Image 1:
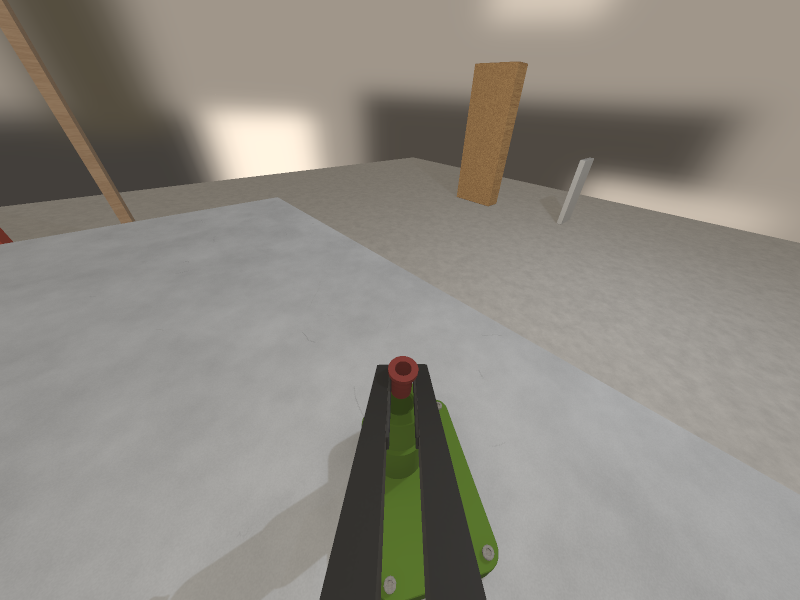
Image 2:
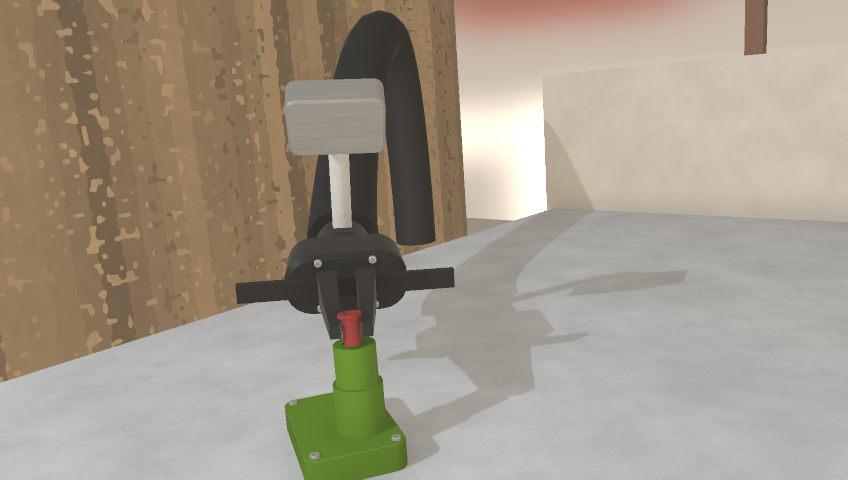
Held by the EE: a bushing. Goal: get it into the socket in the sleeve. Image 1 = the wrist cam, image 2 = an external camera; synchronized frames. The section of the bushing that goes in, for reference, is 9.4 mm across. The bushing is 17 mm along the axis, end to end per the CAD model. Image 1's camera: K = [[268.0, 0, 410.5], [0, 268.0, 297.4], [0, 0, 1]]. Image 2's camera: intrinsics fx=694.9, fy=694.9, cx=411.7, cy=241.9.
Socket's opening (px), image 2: (354, 342)
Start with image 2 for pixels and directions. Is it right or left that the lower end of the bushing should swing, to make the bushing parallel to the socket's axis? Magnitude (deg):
Left, 2.2°
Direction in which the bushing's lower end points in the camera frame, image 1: [-0.08, 0.75, 0.66]
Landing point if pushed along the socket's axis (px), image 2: (353, 346)
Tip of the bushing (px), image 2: (353, 344)
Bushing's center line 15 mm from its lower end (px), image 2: (349, 316)
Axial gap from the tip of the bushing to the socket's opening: 1.1 mm
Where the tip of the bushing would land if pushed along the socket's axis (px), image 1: (400, 390)
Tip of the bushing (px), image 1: (401, 389)
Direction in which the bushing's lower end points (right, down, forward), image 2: [0.12, 0.99, 0.11]
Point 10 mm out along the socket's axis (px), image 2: (352, 324)
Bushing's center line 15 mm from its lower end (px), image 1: (403, 370)
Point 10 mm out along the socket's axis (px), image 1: (400, 387)
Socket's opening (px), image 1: (399, 401)
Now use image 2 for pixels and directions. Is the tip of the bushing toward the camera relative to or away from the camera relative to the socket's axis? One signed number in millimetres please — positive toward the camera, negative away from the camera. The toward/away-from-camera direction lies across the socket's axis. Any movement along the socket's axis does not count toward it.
5.4
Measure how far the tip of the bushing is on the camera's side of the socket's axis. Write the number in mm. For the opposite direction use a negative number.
5.4
